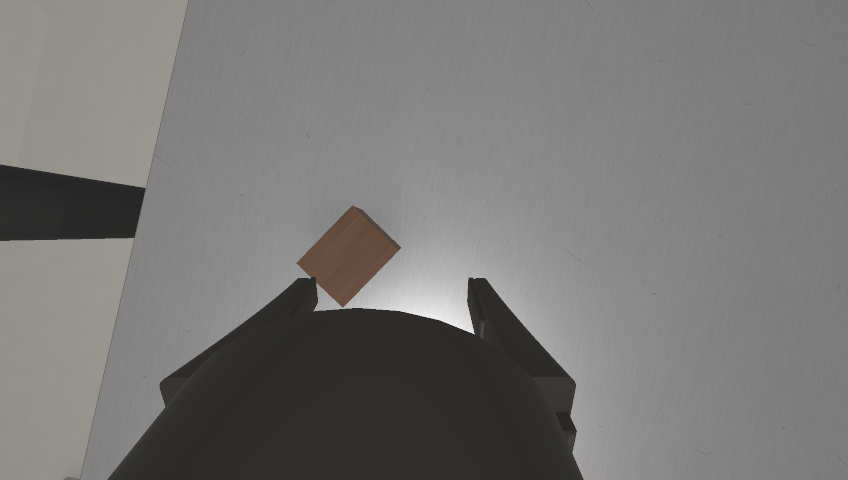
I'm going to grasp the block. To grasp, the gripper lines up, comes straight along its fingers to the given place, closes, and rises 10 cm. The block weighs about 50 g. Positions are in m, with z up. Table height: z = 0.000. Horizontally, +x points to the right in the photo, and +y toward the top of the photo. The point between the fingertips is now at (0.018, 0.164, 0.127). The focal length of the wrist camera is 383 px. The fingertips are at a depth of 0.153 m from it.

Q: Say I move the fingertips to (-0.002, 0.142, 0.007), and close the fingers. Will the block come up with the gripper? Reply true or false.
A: false

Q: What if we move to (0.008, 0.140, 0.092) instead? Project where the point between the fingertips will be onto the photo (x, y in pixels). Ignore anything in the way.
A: (375, 328)

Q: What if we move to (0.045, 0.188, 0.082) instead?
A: (449, 230)

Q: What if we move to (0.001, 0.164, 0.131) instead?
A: (346, 291)

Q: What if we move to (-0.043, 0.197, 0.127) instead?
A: (236, 207)
